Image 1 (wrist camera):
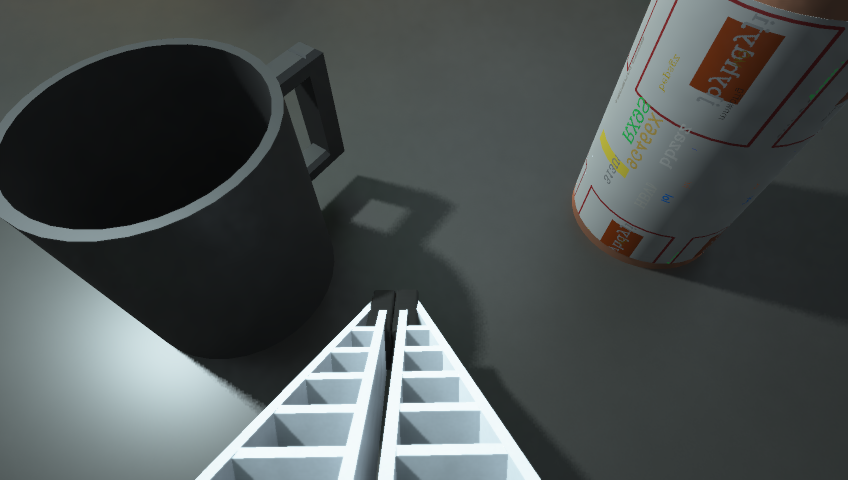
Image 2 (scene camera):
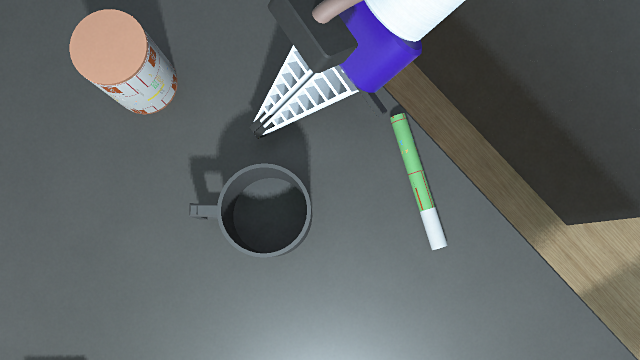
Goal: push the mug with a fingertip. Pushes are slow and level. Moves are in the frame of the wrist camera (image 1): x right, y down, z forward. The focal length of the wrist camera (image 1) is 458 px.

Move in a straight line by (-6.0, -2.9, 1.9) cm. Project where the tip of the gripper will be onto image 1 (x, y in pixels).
(245, 226)

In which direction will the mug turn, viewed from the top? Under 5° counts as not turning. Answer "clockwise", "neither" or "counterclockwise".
neither

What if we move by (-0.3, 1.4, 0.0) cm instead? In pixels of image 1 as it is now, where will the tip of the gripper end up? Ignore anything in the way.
(389, 347)

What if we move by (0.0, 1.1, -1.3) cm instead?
(394, 346)

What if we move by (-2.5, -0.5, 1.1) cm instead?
(330, 289)

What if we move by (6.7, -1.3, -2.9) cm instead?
(626, 277)

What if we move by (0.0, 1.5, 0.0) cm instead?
(396, 351)

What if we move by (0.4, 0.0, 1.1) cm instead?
(410, 303)

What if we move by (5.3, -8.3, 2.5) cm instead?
(532, 90)
